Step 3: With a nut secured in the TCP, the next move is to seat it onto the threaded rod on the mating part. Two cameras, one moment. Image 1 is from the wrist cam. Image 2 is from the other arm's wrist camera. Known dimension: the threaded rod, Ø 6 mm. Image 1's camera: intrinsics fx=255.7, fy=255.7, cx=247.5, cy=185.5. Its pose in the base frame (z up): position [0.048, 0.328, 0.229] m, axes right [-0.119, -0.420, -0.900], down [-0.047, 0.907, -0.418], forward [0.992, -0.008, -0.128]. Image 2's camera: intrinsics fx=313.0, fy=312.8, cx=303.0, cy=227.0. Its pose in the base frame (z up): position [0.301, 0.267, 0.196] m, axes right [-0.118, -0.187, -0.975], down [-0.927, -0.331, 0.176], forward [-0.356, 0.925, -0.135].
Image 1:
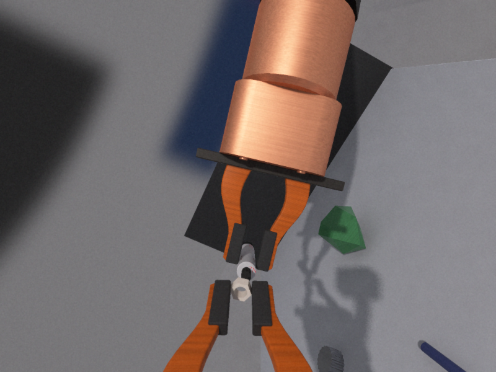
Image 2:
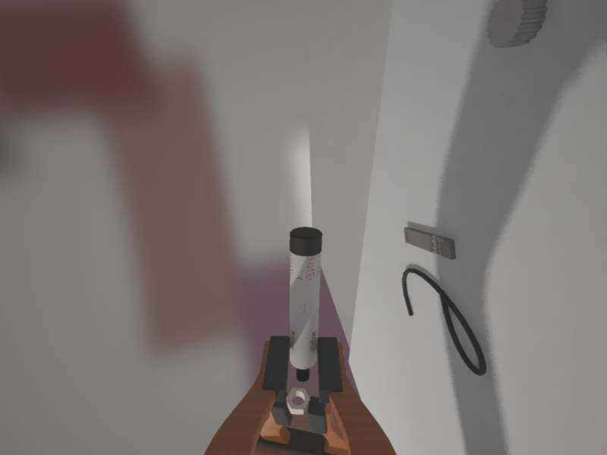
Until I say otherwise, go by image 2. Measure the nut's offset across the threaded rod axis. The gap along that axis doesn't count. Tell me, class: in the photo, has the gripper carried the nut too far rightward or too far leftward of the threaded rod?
It has carried it too far leftward.
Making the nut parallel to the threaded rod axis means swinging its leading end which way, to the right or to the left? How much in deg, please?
1 degree left
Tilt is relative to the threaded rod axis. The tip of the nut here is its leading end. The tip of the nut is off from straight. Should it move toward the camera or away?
away
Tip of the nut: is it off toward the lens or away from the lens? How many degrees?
Toward the lens, 16°
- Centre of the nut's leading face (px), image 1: (241, 285)
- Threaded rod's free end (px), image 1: (246, 277)
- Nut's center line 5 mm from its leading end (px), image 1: (240, 292)
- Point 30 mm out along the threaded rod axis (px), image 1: (245, 299)
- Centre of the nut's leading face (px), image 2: (298, 398)
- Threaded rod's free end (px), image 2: (302, 377)
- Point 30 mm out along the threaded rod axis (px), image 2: (301, 426)
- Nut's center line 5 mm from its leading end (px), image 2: (297, 403)
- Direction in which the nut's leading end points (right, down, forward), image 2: [0.03, -0.81, -0.59]
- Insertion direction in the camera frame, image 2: [0.02, -0.94, -0.33]
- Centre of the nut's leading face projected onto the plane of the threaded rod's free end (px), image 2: (298, 376)
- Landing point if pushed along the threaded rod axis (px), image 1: (242, 277)
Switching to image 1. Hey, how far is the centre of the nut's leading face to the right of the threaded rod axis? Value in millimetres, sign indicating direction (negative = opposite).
-2
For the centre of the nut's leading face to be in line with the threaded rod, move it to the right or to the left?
Right
